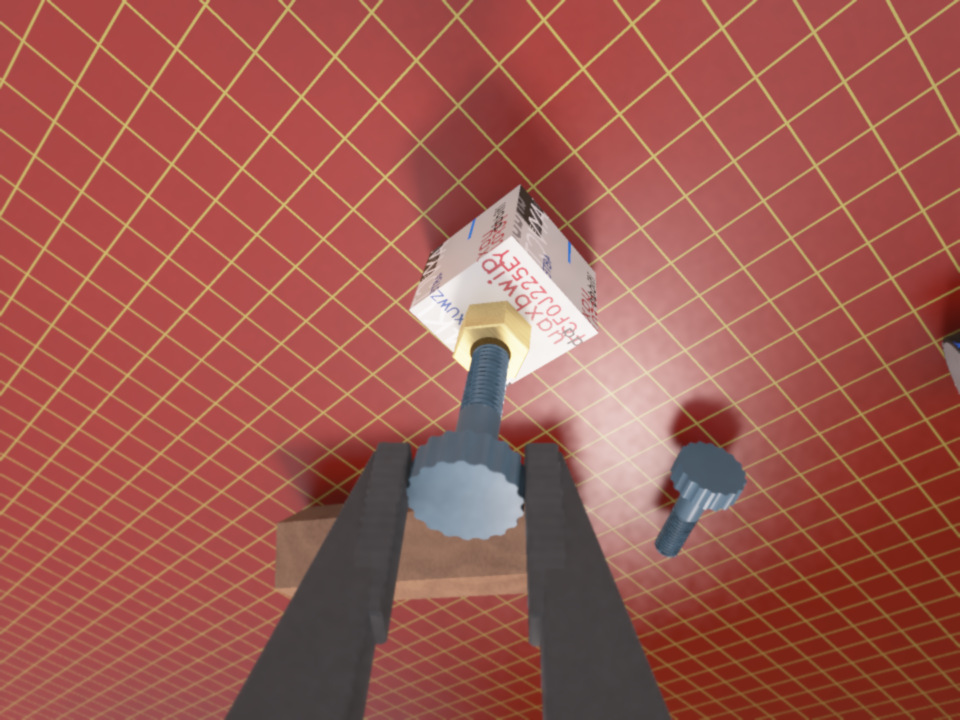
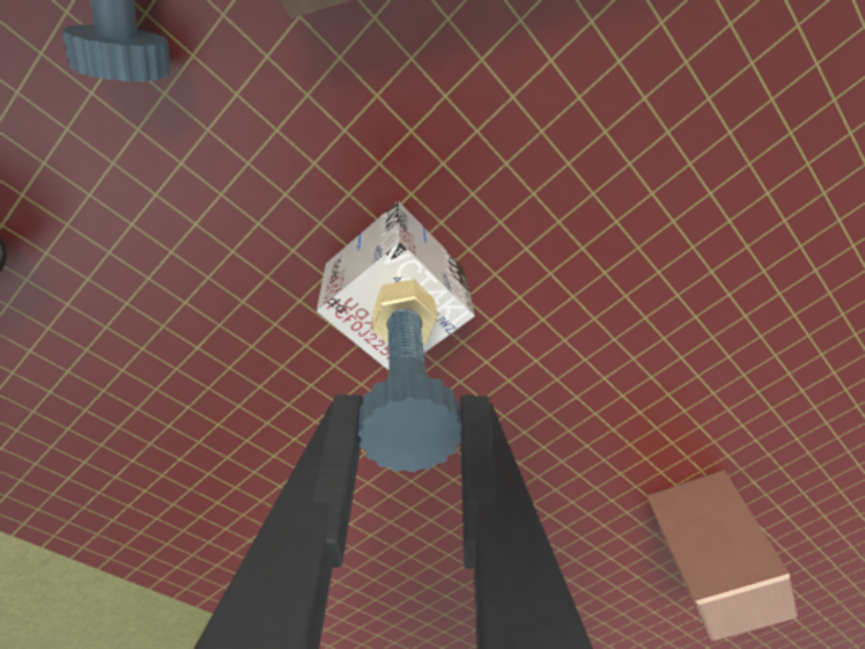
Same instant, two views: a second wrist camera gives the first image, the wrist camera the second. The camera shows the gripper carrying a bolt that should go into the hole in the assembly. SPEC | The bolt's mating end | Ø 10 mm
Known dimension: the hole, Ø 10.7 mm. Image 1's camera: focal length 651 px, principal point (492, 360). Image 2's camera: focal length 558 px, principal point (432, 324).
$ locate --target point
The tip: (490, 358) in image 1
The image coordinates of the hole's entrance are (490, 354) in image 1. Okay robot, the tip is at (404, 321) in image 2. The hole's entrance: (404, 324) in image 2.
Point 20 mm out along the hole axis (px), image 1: (481, 406)
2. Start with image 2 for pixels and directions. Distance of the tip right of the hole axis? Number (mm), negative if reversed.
0
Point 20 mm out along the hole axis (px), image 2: (406, 367)
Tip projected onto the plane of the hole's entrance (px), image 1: (490, 358)
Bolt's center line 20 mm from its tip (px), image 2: (406, 363)
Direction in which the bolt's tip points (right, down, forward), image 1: [0.11, -0.62, 0.78]
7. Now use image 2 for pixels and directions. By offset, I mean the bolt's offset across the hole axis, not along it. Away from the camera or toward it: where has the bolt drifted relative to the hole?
Toward it
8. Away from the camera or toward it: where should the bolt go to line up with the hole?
Away from it
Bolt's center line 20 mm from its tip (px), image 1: (481, 411)
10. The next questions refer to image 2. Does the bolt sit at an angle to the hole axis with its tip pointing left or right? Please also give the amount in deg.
Left, 1 deg
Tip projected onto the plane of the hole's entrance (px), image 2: (404, 321)
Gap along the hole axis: 0 mm
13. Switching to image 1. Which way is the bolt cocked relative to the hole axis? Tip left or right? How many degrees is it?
Right, 1 deg
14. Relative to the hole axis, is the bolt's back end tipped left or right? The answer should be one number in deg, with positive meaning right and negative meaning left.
-1
